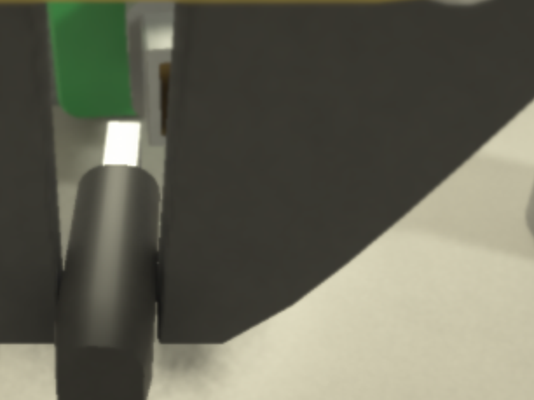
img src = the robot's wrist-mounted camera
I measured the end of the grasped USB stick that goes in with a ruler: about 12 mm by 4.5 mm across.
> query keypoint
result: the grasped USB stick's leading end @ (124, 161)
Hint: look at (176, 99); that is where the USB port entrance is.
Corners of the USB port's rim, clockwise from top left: (158, 62), (192, 60), (192, 134), (160, 136)
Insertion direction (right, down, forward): [-0.02, -0.64, 0.77]
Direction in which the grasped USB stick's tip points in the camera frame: [0.07, -0.63, 0.77]

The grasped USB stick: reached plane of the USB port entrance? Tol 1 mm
No
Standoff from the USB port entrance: 18.3 mm
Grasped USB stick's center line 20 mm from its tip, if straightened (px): (130, 255)
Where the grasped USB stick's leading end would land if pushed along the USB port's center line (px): (119, 95)
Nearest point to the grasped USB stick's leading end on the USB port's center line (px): (187, 166)

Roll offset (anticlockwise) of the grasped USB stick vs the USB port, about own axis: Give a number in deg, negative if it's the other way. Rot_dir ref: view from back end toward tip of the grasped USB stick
-3.5

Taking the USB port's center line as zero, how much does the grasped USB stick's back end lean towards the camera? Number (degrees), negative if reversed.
+0.9

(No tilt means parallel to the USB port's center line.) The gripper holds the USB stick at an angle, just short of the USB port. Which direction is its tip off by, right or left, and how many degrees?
Right, 5.1 degrees

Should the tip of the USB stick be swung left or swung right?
It should be swung left.

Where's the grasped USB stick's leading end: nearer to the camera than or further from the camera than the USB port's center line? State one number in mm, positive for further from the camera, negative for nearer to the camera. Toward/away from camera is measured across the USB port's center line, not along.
-2.0
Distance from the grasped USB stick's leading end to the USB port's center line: 8.5 mm
